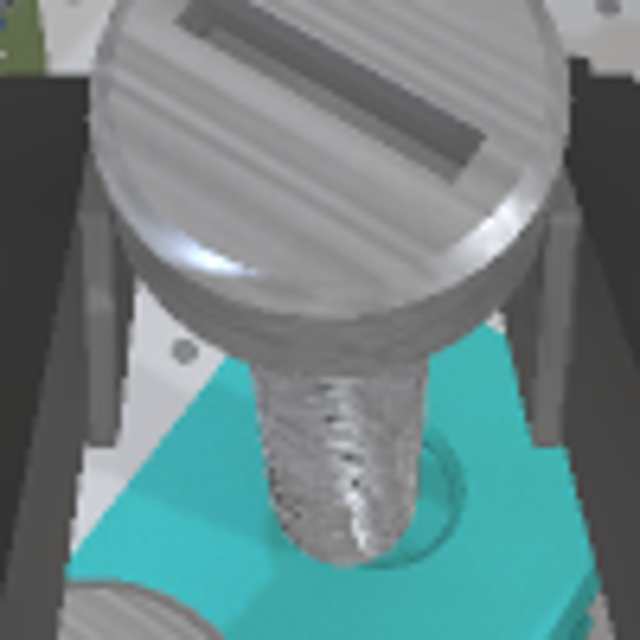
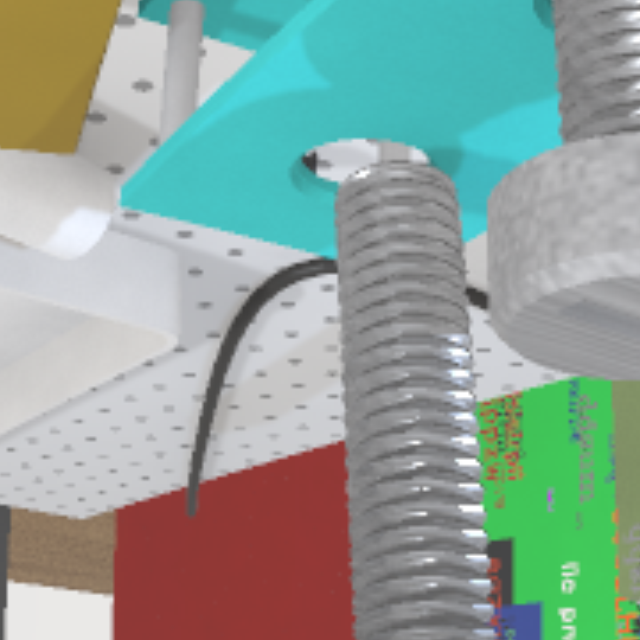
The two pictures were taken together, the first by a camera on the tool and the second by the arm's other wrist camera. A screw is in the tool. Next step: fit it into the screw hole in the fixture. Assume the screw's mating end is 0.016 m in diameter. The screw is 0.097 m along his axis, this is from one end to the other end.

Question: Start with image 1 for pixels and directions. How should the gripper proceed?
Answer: Tilt the screw's tail end 9.4° further from the camera, pivoting on its tip. Move the screw 3.6 mm to the right and 3.7 mm further from the camera. Then guide it straight in.
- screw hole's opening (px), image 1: (378, 485)
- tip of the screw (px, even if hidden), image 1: (344, 495)
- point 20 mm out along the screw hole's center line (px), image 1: (388, 403)
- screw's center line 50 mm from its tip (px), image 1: (337, 337)
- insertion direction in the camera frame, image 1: [0.00, 0.58, 0.82]
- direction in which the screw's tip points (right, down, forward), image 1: [0.05, 0.44, 0.89]
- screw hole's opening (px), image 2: (364, 175)
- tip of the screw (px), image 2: (396, 194)
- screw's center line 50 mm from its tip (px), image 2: (419, 560)
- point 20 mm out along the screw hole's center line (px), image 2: (363, 314)
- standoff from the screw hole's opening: 4.6 mm
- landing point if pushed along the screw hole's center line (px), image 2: (396, 163)
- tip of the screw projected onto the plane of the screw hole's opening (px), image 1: (342, 512)
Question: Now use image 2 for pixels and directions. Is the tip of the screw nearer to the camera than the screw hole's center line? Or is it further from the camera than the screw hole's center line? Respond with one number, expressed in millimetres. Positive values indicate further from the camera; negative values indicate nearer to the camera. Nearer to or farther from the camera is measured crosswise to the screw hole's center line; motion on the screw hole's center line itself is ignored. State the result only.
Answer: -3.3
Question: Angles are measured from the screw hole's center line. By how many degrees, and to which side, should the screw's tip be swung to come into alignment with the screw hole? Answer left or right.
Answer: 2.9 degrees, right
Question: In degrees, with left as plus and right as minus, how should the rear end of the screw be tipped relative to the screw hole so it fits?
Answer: +2.9°
